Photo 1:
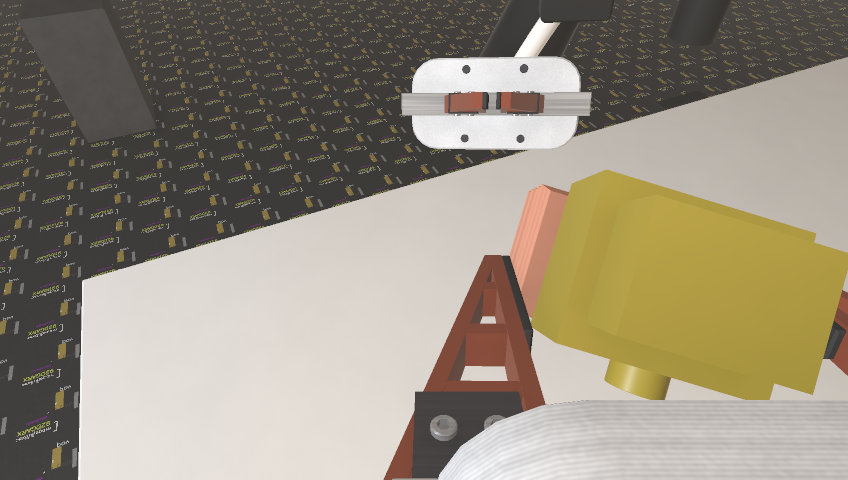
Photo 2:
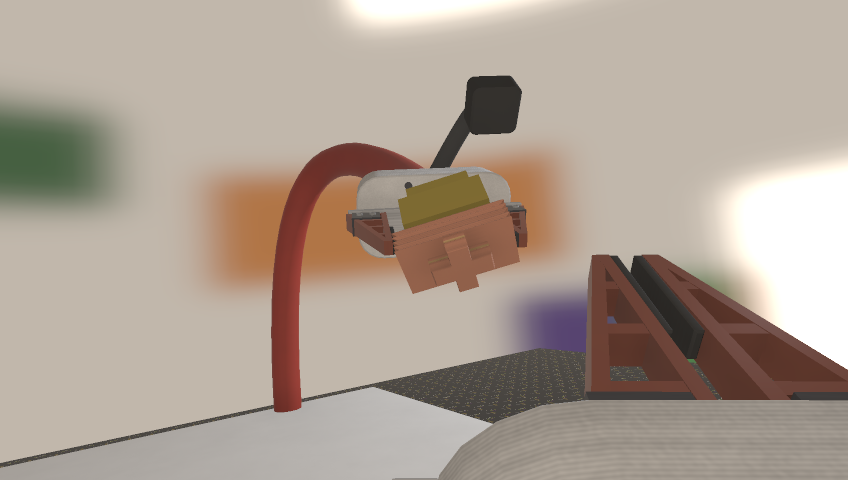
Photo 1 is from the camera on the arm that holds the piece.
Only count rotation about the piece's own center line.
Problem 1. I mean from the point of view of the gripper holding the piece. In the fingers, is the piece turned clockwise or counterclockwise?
Clockwise

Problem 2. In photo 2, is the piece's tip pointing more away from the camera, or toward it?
Toward

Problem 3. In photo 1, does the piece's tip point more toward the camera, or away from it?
Away

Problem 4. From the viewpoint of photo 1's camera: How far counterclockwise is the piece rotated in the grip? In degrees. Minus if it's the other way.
-17
